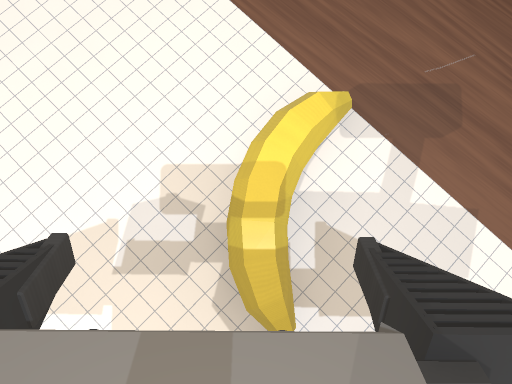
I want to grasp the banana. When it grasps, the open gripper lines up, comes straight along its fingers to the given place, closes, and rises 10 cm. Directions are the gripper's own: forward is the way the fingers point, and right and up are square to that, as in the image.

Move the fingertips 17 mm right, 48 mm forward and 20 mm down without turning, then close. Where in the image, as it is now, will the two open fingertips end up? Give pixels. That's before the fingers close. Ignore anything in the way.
(161, 221) and (359, 224)

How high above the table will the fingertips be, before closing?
11 mm

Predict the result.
It's held firmly, and lifts cleanly.
